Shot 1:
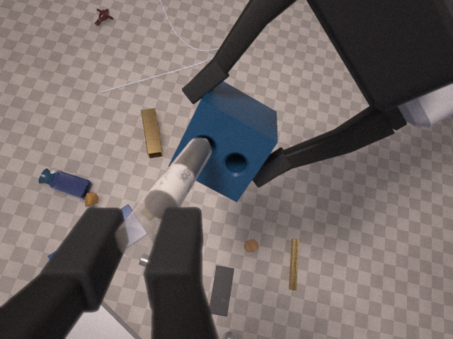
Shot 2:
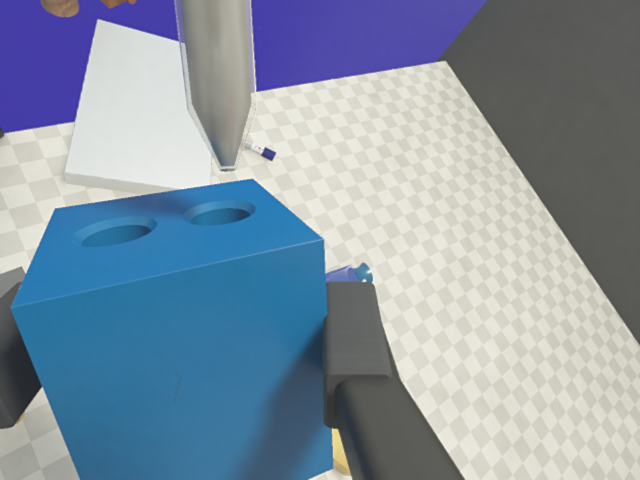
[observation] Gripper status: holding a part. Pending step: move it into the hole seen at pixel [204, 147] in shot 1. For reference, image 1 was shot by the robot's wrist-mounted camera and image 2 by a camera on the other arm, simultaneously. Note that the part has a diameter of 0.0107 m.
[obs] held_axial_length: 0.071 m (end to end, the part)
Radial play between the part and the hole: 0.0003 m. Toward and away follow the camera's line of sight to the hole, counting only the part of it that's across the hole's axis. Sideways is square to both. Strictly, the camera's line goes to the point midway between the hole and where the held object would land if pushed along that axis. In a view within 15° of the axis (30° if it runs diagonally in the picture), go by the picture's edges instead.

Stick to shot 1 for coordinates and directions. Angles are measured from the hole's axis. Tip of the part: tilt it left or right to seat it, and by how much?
Left by 3°
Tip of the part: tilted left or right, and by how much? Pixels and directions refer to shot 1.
Right by 3°
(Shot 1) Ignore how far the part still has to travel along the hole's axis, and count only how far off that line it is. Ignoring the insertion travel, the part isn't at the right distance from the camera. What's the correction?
Move it farther from the camera.
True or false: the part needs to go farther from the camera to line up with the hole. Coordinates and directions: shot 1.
True
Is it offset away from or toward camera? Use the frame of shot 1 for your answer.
Toward
